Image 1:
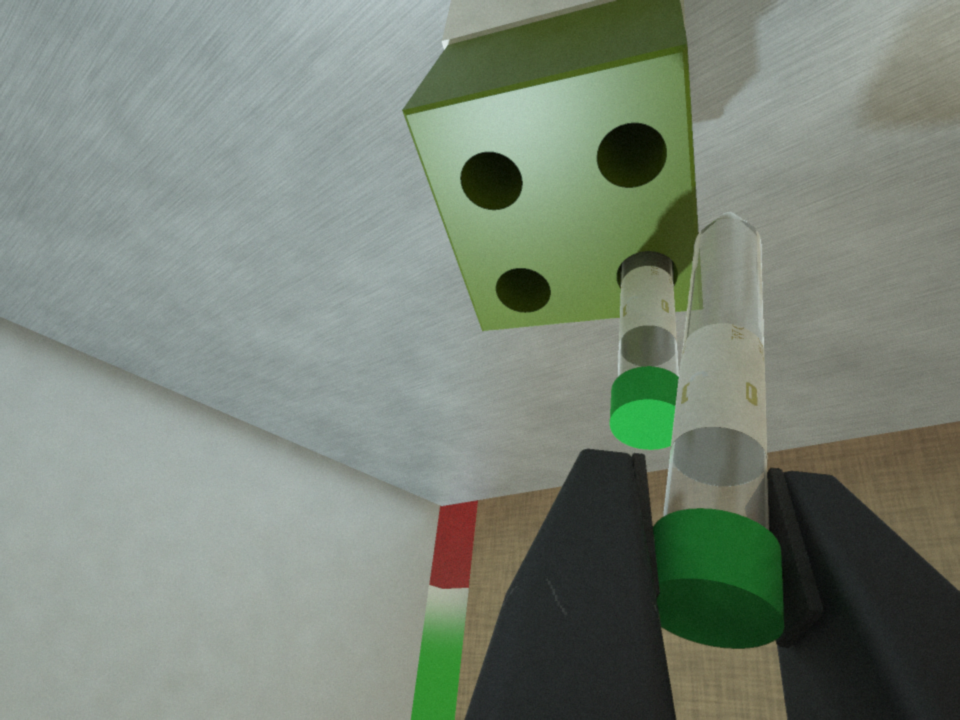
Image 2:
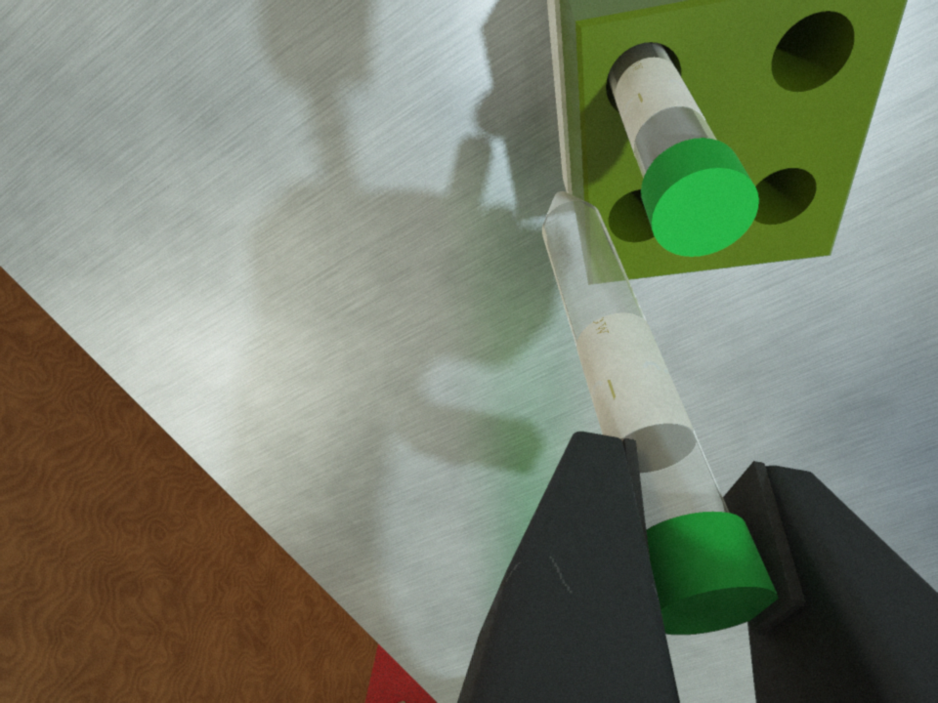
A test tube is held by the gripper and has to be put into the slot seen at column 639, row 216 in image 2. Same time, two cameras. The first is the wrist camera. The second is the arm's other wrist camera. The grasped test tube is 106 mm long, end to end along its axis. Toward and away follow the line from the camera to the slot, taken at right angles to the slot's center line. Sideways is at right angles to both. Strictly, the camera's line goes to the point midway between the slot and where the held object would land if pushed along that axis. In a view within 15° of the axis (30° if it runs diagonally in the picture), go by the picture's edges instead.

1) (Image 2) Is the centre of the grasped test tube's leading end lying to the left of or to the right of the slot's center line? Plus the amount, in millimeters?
Left, 19.0 mm
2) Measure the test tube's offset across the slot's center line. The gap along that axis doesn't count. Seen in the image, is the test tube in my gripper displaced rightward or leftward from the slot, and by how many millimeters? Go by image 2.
Leftward, 19.0 mm
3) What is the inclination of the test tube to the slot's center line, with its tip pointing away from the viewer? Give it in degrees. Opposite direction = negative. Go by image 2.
-4
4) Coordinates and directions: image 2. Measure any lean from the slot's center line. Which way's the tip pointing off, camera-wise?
Toward the camera.
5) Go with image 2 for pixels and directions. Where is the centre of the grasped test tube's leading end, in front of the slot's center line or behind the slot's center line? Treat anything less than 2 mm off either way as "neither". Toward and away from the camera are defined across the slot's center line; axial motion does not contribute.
In front
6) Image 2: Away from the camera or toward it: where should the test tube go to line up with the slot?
Away from it
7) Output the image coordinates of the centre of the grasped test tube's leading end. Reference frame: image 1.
[728, 218]
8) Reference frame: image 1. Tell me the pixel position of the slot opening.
[631, 156]
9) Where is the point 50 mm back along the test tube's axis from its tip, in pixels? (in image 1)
[722, 344]
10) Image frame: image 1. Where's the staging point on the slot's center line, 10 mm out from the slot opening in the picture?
[630, 174]
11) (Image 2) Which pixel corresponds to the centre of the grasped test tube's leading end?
[560, 197]
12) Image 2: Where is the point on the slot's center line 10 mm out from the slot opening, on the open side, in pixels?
[646, 236]
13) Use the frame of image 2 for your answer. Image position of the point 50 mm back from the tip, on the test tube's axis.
[609, 331]
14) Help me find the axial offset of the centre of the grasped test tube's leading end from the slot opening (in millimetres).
10.4 mm
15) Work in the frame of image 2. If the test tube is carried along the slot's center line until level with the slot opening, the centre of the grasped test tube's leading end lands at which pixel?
[557, 177]
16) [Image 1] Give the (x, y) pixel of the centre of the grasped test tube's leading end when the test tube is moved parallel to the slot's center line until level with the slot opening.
[724, 198]
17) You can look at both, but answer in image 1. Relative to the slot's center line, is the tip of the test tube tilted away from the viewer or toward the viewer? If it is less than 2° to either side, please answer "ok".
Away
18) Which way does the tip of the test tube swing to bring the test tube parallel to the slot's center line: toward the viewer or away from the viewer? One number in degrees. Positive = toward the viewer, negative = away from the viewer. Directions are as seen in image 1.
3
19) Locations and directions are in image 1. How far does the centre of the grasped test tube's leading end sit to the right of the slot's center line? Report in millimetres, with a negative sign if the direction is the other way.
22.1
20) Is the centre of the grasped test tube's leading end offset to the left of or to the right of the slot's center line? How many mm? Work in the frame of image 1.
Right, 22.1 mm
